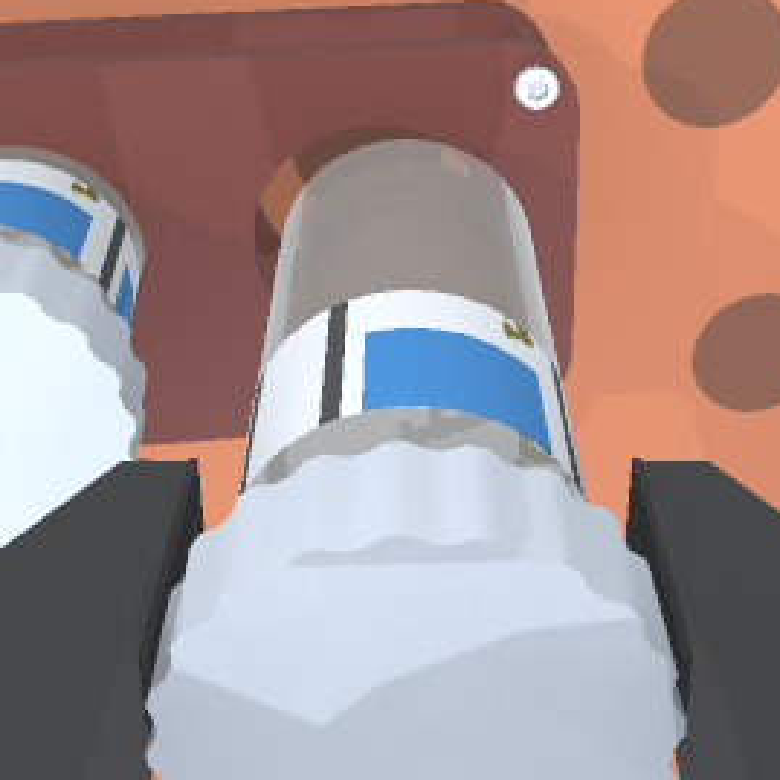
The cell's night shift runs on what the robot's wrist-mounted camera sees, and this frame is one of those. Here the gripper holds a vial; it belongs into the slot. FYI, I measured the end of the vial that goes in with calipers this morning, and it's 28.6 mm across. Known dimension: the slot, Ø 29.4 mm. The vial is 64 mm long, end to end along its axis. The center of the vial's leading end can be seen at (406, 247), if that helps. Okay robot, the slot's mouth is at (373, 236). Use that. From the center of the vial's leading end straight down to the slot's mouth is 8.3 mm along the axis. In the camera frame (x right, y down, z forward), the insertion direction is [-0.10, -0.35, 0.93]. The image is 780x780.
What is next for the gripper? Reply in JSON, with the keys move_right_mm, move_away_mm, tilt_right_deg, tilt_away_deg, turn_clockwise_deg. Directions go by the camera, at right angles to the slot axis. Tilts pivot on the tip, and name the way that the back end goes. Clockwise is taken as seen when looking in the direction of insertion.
{"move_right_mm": -3.7, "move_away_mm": 2.1, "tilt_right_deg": 5, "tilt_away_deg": -2, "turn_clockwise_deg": 0}

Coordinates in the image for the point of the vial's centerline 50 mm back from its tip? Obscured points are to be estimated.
(412, 576)

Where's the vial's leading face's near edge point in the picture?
(389, 148)

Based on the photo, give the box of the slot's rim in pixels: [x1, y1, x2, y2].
[252, 125, 490, 339]

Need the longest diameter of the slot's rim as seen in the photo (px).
239 px

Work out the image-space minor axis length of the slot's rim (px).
212 px

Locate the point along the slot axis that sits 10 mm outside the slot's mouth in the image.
(379, 276)

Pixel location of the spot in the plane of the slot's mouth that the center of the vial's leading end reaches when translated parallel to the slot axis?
(399, 215)

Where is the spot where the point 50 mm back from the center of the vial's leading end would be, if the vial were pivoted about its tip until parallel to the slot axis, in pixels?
(468, 550)
